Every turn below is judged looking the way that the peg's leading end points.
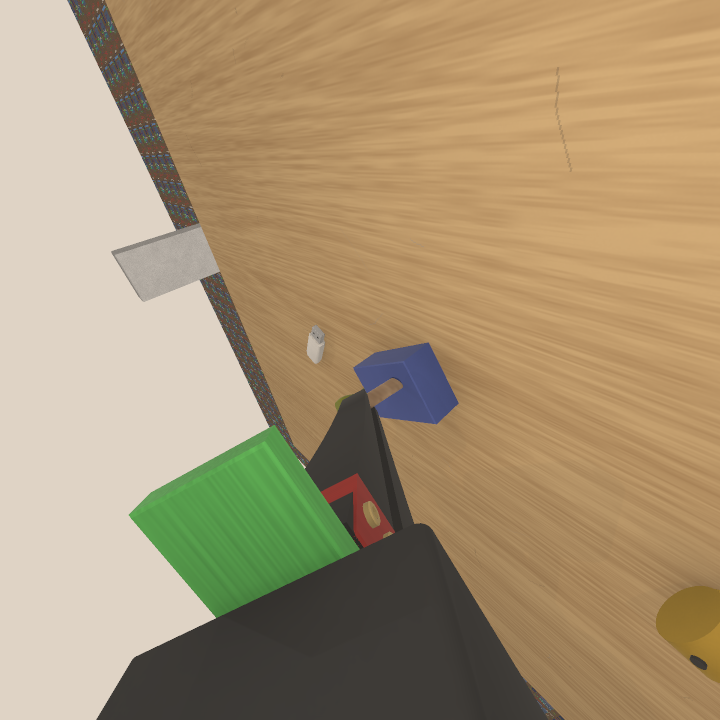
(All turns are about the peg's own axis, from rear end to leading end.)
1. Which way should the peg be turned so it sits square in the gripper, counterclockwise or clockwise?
Counterclockwise
